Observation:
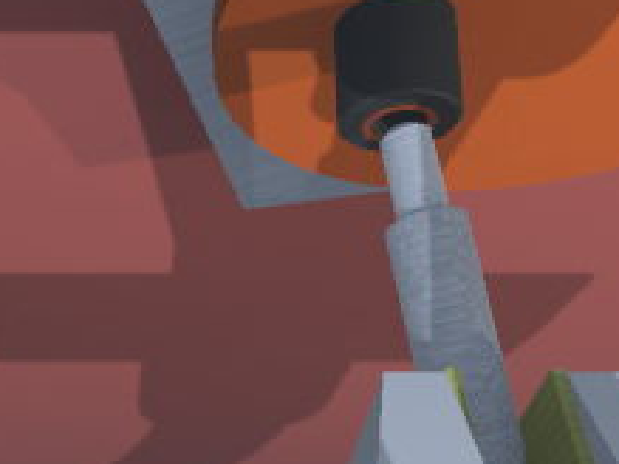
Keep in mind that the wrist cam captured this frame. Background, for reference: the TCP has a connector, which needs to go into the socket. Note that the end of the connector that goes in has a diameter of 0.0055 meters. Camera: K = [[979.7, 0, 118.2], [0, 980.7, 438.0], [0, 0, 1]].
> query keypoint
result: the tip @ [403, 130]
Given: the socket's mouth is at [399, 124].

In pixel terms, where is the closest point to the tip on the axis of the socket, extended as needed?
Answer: [400, 138]
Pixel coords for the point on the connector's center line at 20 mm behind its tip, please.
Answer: [444, 303]
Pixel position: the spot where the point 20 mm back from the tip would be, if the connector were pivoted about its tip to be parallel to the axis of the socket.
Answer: [413, 306]
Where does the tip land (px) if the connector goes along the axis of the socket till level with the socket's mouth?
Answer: [402, 115]
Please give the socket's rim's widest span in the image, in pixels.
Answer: 59
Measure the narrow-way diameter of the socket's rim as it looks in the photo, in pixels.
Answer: 27
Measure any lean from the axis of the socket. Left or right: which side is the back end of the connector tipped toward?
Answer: Right
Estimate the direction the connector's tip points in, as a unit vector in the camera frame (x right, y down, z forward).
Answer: [-0.16, -0.97, 0.19]
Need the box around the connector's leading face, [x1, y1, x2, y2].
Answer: [385, 121, 421, 139]
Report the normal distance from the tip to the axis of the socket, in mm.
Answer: 2
